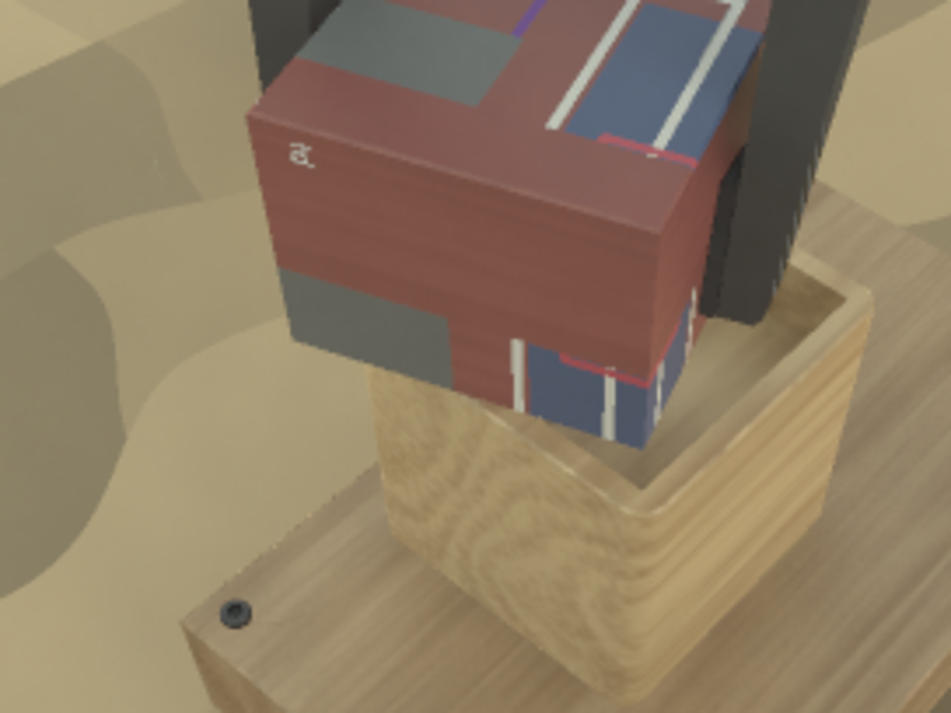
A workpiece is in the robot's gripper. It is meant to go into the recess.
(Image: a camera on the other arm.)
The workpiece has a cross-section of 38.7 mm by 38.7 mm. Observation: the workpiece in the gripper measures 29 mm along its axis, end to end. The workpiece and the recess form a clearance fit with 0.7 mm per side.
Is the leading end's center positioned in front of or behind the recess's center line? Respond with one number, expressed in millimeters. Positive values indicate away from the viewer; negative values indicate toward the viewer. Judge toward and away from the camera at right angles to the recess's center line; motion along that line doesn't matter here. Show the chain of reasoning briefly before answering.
Leading end at (537, 274), recess at (620, 305)
Gap along the axis ≈ 14.9 mm
Pushed straight in, it lands at (538, 366)
Its miss has a component of 64.1 px toward the viewer
Scale that way ≈ 6.18 px/mm
Offset = 64.1 / 6.18 = 10.4 mm
Answer: -10.4
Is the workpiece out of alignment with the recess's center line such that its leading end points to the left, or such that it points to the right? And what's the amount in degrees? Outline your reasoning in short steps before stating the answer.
Leading end at (537, 274)
20 mm back along its center line: (535, 122)
If it were straight, that would be at (536, 125)
The difference has a component of 1.3 px to the left
At about 10.28 px/mm, that's 1.3 / 10.28 = 0.1 mm
Its top leans asin(0.1 / 20) = 0° that way
Answer: 0°
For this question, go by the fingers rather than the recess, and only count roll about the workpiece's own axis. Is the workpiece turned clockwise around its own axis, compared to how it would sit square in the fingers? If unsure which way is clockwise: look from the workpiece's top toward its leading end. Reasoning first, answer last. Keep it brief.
Across its leading end, its midline runs from (376, 226) to (705, 324)
Square in the fingers, that would run from (373, 230) to (707, 318)
So it's rolled about 2° clockwise
Answer: yes
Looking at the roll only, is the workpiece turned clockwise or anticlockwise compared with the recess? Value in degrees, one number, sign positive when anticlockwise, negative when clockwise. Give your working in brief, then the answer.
Across its leading end, its midline runs from (376, 226) to (705, 324)
Matched to the recess, that would run from (410, 193) to (675, 362)
So it's rolled about 20° anticlockwise
Answer: +20
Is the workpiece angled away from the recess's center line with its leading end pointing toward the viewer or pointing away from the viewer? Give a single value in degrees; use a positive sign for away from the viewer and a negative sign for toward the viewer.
-1
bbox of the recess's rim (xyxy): [385, 149, 848, 490]
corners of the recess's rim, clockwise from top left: (385, 311), (602, 149), (848, 298), (642, 490)
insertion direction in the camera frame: [-0.06, 0.56, 0.82]
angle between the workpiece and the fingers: 14°
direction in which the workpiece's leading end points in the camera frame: [-0.06, 0.58, 0.81]
